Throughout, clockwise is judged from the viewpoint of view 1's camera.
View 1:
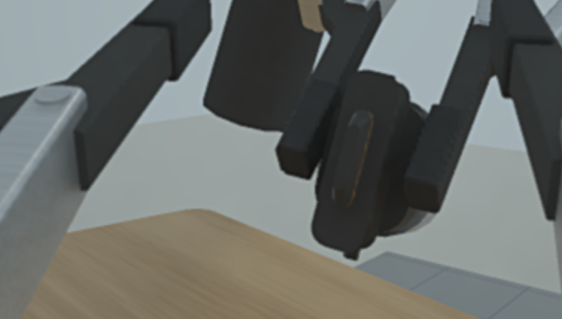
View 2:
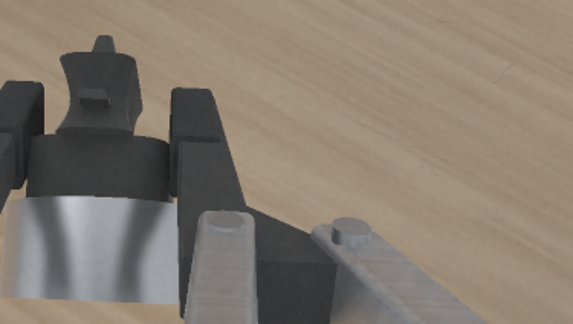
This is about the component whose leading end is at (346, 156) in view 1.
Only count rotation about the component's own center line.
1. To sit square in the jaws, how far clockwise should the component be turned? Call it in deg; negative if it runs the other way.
-2
